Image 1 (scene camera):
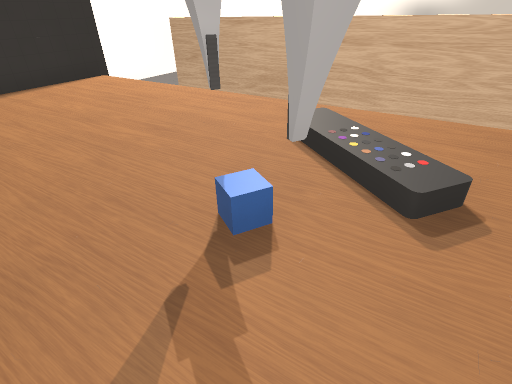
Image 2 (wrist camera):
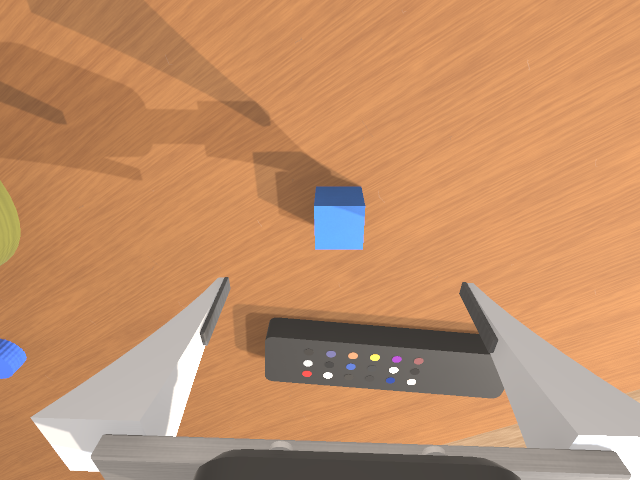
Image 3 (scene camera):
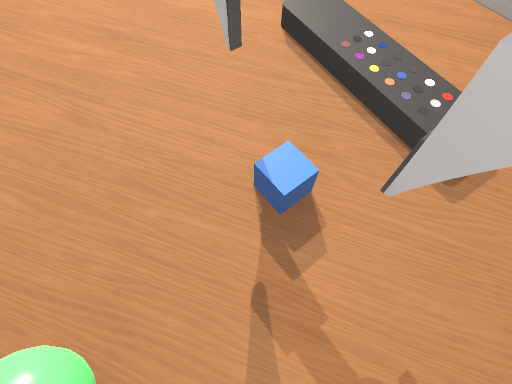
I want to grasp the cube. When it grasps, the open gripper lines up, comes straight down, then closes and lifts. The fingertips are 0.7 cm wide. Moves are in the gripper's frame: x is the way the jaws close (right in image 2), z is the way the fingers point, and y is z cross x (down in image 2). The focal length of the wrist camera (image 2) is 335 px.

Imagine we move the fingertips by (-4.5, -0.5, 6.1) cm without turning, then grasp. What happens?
A finger hits the cube on the way in.
